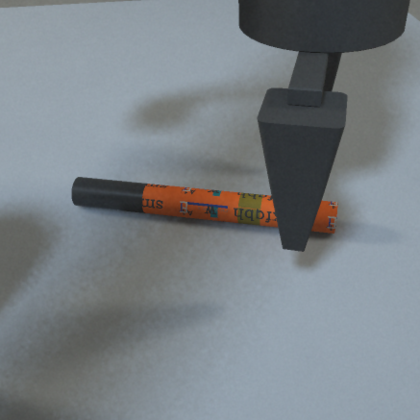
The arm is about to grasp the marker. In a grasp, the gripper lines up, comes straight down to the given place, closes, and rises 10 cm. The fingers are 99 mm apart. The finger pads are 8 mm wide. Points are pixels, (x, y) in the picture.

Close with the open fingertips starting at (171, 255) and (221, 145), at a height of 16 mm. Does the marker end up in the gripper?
No.
